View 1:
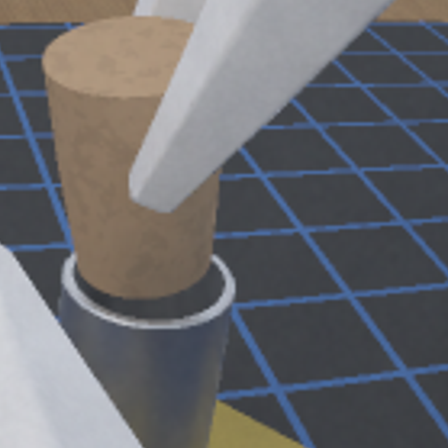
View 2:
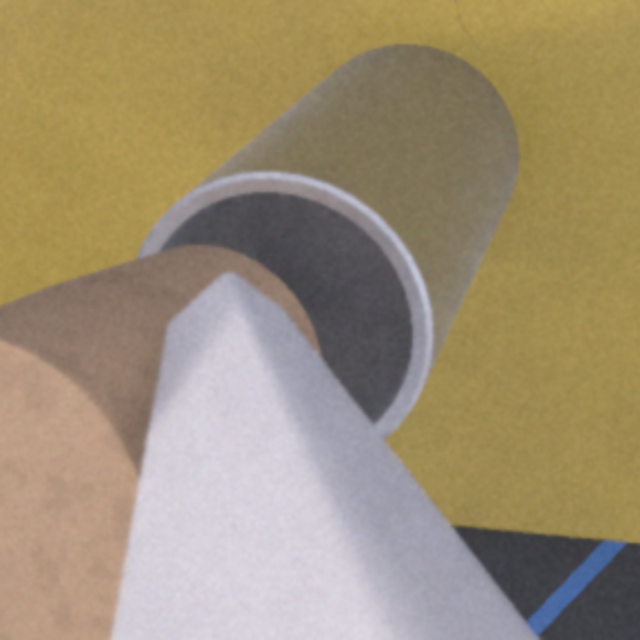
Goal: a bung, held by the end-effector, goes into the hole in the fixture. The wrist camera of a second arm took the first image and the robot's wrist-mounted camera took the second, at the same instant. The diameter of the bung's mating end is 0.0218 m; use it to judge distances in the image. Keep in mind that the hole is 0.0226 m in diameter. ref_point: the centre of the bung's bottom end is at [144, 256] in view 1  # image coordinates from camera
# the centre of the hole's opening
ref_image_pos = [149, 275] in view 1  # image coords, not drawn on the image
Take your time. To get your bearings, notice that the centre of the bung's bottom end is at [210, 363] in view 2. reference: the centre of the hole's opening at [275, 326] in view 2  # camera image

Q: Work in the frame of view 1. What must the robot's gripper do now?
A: Swing the bung's back end 7° right and 6° to the far side, pivoting on its leading end. Shift the bung 1.1 mm right and 3.9 mm to the far side. Then push it straight in.
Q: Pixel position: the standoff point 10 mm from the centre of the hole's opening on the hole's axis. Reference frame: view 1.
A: [155, 217]
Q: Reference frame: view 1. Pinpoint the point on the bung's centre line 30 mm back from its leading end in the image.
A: [134, 66]
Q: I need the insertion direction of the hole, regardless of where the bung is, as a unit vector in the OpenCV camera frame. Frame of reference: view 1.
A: [-0.06, 0.90, 0.44]
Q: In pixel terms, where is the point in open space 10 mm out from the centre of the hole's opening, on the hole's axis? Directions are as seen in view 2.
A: [241, 370]
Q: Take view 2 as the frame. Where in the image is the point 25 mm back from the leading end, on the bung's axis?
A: [42, 477]
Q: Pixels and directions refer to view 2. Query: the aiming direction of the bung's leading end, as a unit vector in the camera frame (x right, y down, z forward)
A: [0.38, -0.20, 0.90]
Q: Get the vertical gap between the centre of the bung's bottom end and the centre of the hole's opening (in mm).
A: 5.7 mm
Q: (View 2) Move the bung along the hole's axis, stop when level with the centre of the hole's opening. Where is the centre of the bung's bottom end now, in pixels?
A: [230, 339]
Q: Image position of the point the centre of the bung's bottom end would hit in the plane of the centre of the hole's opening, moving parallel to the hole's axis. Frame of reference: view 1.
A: [140, 289]
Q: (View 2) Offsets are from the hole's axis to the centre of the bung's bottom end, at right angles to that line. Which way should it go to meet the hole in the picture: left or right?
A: Right
